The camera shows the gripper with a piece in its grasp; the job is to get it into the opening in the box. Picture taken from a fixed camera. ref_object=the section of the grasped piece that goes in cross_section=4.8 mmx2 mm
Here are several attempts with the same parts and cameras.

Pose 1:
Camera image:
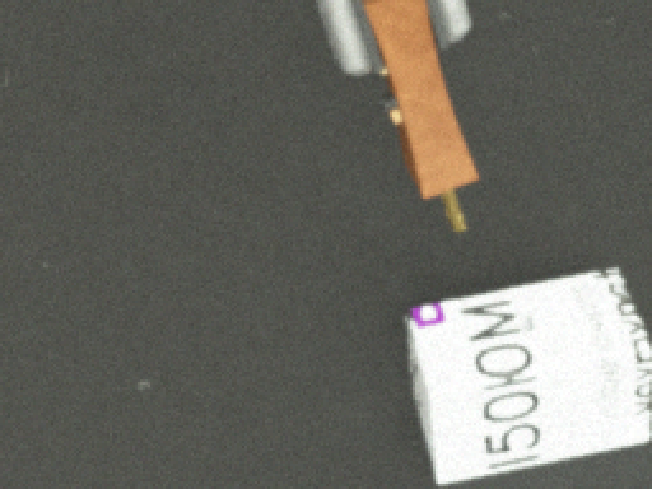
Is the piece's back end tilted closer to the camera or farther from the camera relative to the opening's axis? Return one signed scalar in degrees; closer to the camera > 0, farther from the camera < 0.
-8
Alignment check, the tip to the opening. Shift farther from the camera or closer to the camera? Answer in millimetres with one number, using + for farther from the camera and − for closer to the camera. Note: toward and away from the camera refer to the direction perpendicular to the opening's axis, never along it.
1.3
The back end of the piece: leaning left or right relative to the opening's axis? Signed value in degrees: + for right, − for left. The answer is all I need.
-10
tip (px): [457, 224]

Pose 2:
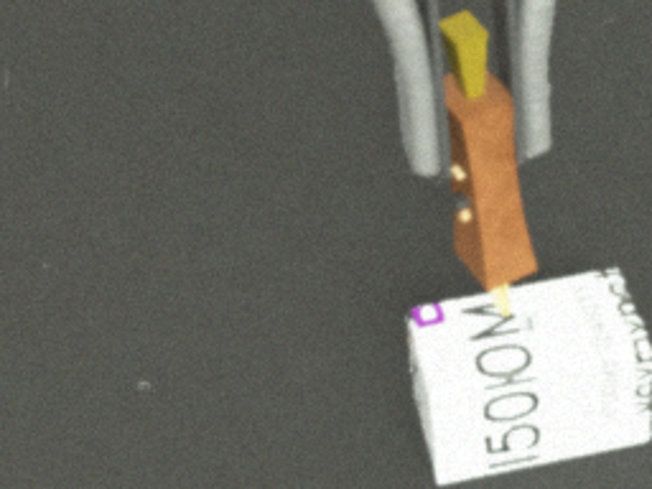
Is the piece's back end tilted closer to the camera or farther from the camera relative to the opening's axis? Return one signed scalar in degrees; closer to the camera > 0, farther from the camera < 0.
-1
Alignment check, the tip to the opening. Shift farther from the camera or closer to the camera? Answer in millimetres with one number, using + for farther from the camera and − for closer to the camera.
2.2
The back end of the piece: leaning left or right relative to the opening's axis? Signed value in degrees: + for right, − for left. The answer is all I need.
-4
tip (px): [502, 305]

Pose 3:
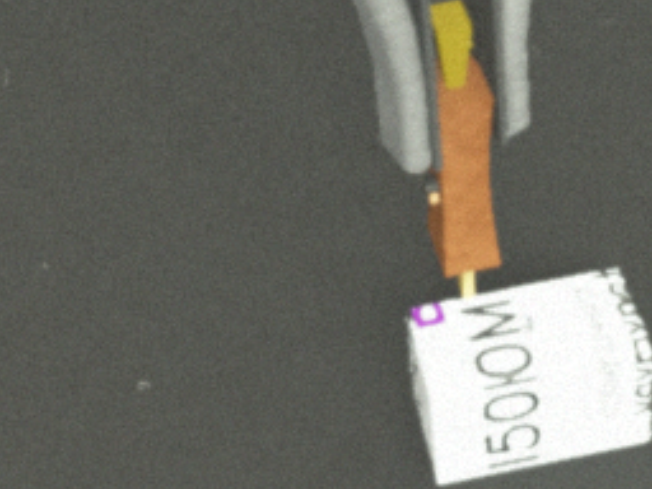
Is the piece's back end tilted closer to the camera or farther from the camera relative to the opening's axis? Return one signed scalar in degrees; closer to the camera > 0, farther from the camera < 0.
2
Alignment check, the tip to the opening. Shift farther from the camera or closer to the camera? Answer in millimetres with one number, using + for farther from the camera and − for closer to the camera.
2.4
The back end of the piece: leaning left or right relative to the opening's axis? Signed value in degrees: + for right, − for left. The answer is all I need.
0
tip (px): [466, 290]
